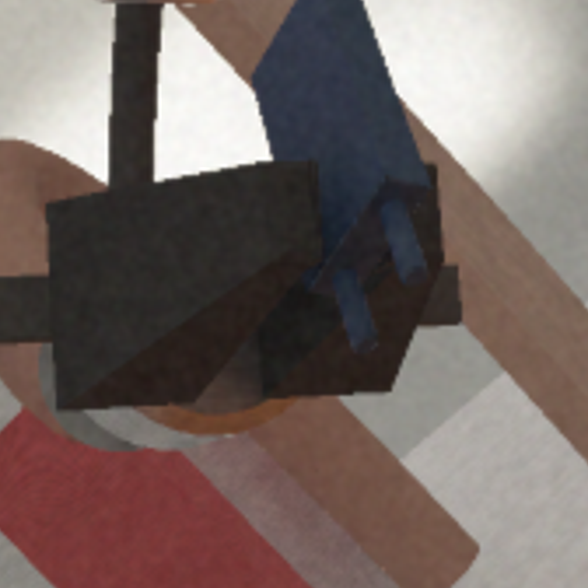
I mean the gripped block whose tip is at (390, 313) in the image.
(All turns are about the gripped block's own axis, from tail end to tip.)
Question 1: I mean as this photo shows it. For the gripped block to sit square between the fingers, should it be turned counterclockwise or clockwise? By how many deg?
14.5 degrees counterclockwise
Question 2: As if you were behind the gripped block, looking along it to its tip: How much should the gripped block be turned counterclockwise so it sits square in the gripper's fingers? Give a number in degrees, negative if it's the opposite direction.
-14.5
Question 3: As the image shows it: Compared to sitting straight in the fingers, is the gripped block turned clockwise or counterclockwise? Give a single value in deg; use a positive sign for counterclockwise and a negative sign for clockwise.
-14.5
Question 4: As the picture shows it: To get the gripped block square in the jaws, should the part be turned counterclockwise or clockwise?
counterclockwise
